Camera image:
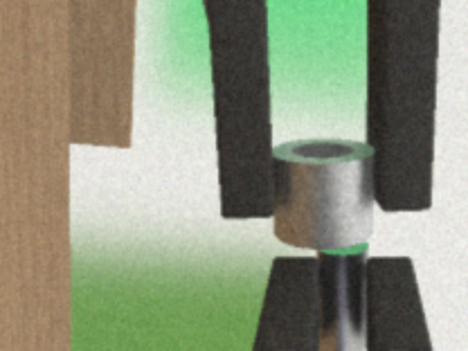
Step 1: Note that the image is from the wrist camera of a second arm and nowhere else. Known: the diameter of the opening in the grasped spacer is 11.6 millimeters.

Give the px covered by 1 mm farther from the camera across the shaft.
1.6
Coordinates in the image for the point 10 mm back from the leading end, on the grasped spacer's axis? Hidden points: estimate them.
(323, 182)
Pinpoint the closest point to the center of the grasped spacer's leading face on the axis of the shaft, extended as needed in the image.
(342, 214)
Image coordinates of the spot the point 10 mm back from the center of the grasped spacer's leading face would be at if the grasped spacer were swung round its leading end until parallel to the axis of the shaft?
(323, 181)
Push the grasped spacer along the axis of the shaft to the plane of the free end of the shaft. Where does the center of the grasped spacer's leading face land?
(324, 265)
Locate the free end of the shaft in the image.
(342, 245)
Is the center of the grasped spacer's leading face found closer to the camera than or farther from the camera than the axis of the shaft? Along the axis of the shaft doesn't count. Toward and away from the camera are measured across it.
closer
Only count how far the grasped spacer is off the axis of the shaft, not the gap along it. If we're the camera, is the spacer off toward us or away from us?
toward us
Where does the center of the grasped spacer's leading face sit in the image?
(323, 232)
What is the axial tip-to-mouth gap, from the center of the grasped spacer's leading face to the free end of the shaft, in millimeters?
6.7
